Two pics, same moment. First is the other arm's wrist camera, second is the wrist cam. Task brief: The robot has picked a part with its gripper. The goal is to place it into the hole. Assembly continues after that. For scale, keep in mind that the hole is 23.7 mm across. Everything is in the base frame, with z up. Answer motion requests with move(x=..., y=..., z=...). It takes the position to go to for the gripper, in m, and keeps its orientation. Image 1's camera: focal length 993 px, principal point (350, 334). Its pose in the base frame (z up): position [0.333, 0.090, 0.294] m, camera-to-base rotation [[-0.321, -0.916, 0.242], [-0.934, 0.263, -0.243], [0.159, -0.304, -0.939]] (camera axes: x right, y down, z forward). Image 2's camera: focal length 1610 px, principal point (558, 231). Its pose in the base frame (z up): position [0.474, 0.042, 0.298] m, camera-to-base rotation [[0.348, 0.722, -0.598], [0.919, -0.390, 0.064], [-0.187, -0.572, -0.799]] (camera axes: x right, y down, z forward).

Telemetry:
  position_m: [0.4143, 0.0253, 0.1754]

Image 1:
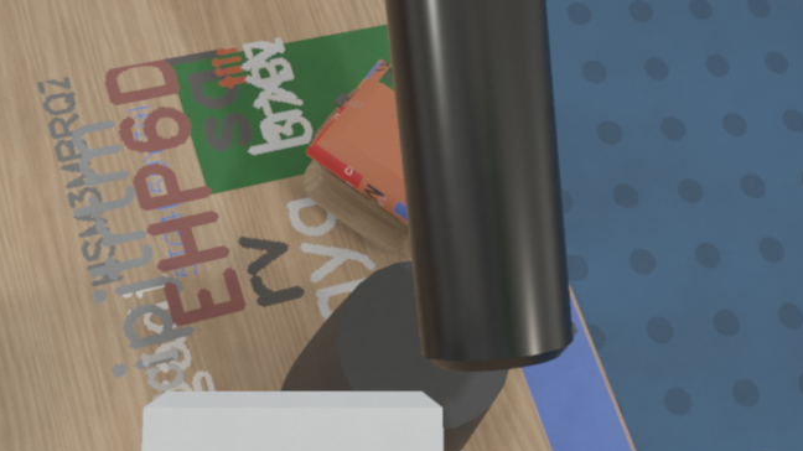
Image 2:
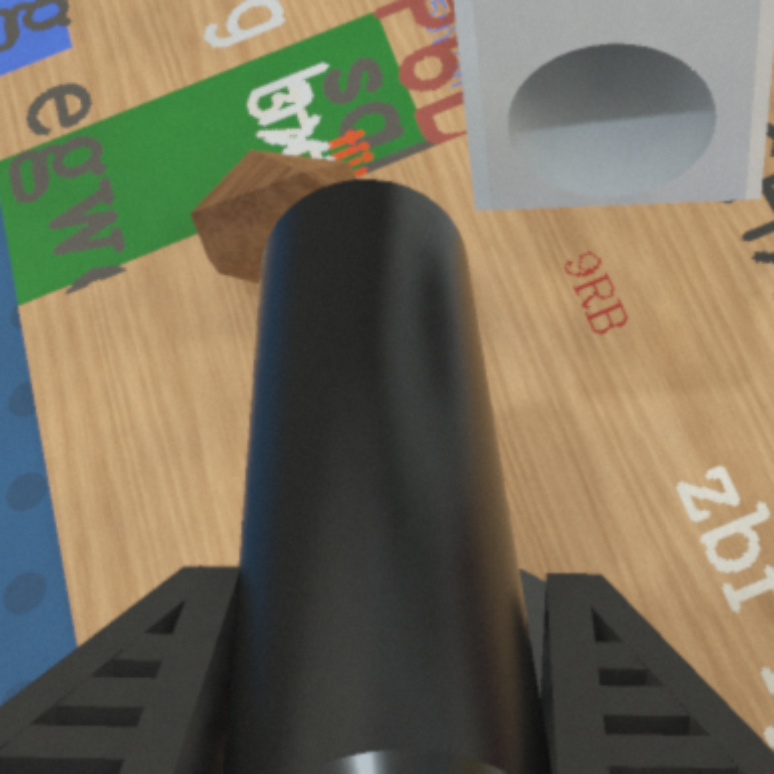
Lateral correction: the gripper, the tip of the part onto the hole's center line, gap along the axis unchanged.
move(x=0.4228, y=0.0542, z=0.1816)
